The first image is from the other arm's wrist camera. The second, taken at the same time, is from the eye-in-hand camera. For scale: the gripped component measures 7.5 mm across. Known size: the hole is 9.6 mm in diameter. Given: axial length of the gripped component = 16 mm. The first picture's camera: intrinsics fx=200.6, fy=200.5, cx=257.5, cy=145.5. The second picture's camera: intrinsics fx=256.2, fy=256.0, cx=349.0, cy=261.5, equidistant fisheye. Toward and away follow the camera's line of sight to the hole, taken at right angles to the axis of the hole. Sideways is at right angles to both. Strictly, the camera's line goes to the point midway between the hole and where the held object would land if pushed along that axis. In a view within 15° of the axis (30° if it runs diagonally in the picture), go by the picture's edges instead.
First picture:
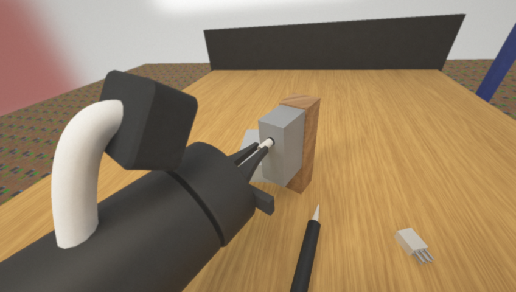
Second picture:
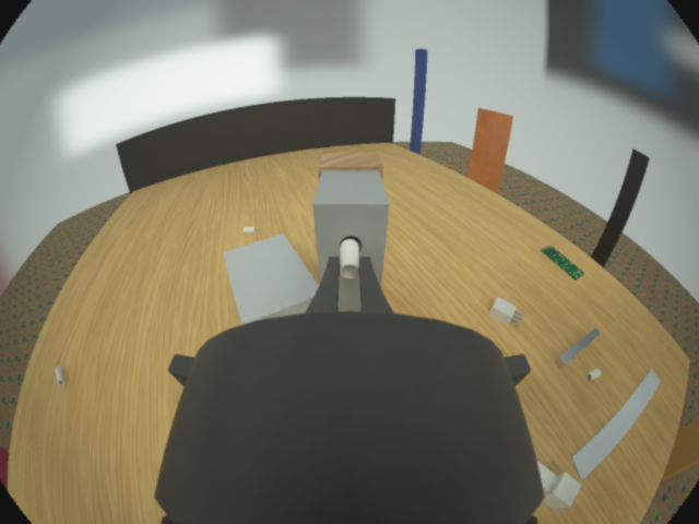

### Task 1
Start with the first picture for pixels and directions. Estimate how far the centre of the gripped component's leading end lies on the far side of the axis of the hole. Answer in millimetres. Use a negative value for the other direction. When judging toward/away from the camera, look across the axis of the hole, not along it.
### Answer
0.4
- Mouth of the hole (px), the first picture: (271, 141)
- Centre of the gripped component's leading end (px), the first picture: (269, 141)
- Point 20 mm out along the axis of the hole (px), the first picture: (258, 151)
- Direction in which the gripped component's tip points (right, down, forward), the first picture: [0.61, -0.49, 0.62]
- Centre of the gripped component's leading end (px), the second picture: (349, 247)
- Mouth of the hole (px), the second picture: (350, 245)
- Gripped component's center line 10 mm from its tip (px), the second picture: (349, 261)
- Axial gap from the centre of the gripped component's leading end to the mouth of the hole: 1.1 mm
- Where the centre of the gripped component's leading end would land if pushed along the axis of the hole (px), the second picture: (349, 245)
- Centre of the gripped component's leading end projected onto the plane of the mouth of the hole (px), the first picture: (270, 141)
